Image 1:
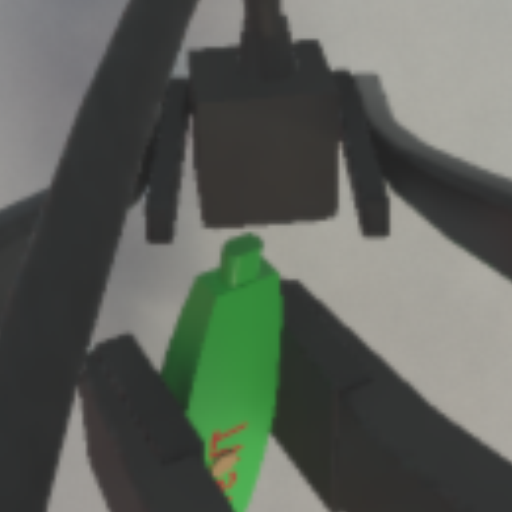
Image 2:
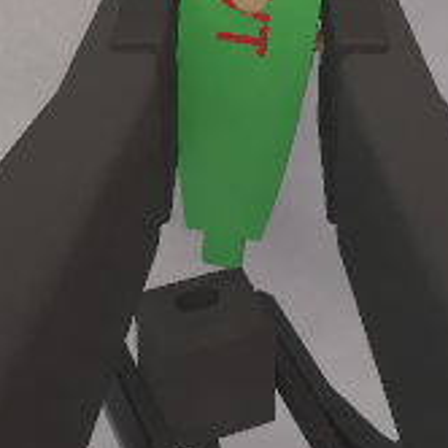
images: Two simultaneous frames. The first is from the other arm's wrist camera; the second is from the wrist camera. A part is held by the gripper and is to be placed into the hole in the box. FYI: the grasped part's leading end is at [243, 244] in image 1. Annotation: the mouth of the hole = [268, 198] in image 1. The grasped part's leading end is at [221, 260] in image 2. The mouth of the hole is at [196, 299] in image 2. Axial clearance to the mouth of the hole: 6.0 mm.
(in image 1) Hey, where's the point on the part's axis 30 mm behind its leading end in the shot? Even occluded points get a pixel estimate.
[213, 406]
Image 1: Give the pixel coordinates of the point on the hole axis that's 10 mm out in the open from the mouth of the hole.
[269, 264]
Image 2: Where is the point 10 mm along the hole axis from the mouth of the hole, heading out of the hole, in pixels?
[195, 237]
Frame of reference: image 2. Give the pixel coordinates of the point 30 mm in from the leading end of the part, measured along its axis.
[247, 45]
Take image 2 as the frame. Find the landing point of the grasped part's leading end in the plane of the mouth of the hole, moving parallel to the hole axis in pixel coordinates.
[222, 296]
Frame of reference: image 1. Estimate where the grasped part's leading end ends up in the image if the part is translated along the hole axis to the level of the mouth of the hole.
[242, 204]
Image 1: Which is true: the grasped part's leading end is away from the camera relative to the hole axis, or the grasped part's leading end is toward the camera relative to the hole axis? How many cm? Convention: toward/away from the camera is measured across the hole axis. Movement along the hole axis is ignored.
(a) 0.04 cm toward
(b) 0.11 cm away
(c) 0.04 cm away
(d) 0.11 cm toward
d
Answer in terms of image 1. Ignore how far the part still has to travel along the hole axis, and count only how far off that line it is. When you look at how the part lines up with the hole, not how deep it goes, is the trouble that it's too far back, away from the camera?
No
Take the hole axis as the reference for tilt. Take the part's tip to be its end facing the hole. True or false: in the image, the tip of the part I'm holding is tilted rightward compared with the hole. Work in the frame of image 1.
True
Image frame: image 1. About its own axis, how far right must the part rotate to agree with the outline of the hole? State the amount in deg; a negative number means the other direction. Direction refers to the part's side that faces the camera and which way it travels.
-30
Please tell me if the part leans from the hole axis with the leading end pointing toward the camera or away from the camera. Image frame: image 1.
Toward
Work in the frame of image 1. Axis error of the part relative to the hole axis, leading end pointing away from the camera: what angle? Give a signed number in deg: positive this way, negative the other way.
-4
